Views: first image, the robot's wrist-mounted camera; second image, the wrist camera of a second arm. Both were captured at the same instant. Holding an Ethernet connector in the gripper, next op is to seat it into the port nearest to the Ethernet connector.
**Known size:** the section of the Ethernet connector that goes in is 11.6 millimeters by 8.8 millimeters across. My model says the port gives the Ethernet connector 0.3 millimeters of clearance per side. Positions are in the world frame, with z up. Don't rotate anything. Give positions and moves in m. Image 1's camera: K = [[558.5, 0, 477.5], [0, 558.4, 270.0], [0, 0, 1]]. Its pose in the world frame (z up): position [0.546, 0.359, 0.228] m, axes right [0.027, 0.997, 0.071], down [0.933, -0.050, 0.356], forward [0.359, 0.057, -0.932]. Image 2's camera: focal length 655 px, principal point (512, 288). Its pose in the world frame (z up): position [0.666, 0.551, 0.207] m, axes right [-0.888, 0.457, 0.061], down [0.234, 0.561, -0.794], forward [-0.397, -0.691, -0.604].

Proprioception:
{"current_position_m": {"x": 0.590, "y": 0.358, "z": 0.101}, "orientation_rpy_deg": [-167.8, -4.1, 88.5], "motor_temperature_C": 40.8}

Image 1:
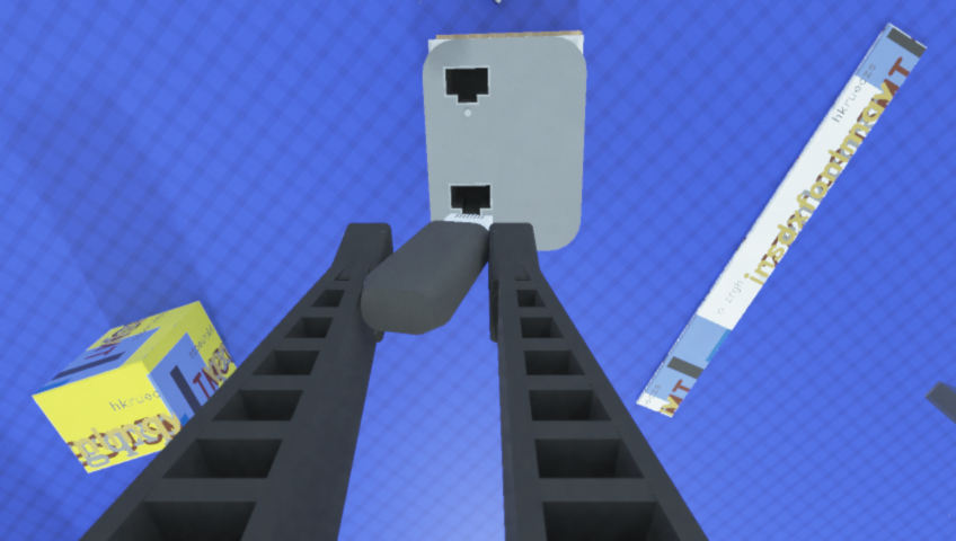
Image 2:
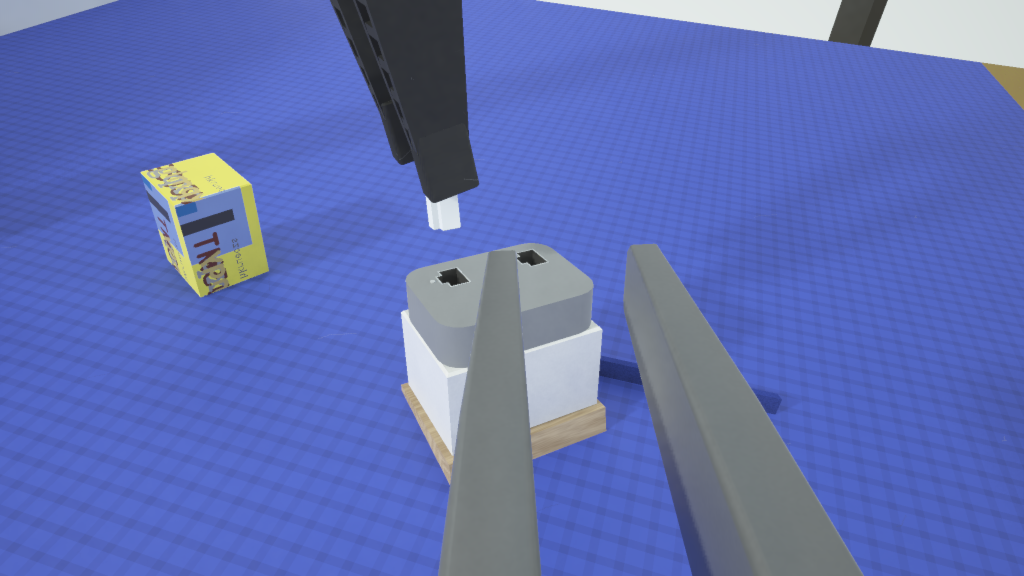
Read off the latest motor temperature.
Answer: 40.8 C

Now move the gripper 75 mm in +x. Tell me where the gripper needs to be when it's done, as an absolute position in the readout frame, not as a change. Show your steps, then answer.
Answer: Now at {"x": 0.590, "y": 0.358, "z": 0.101}
Move by {"x": 0.075, "y": 0.000, "z": 0.000}
x: 0.590 + 0.075 = 0.665
y: 0.358 + 0.000 = 0.358
z: 0.101 + 0.000 = 0.101
So: {"x": 0.665, "y": 0.358, "z": 0.101}

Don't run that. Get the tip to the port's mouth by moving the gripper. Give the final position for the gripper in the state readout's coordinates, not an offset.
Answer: {"x": 0.587, "y": 0.359, "z": 0.078}
